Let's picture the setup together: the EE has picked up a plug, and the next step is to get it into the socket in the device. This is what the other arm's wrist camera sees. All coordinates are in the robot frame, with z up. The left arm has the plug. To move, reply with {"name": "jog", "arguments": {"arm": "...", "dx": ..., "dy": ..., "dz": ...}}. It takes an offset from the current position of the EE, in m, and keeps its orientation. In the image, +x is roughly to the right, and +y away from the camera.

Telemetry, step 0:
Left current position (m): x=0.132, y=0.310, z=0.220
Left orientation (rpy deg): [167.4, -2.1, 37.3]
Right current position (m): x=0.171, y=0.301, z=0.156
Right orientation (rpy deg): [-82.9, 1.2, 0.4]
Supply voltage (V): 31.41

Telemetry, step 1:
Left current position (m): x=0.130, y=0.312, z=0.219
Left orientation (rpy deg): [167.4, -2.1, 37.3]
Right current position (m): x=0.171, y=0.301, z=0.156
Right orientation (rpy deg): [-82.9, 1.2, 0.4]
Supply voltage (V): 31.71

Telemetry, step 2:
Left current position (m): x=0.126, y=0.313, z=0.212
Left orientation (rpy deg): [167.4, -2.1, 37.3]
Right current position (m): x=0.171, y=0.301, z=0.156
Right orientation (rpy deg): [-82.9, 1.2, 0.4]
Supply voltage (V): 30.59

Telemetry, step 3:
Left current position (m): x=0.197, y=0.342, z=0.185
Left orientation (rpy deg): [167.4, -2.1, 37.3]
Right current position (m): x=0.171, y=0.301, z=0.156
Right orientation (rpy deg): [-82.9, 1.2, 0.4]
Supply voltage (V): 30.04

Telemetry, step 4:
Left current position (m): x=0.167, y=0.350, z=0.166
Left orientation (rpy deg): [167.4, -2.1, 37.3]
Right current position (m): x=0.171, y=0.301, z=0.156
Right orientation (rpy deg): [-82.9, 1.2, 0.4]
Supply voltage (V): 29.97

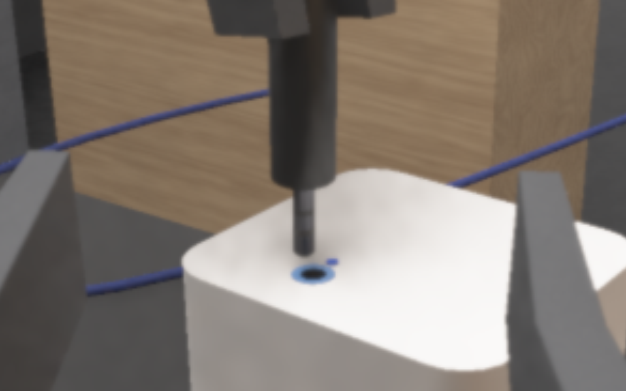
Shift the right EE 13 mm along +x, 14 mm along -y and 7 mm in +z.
{"name": "jog", "arguments": {"arm": "right", "dx": 0.013, "dy": -0.014, "dz": 0.007}}

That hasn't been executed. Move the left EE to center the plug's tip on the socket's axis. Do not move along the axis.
{"name": "jog", "arguments": {"arm": "left", "dx": 0.002, "dy": -0.007, "dz": 0.000}}

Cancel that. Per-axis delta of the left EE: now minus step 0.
x=0.035, y=0.040, z=-0.054

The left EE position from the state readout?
x=0.167, y=0.350, z=0.166
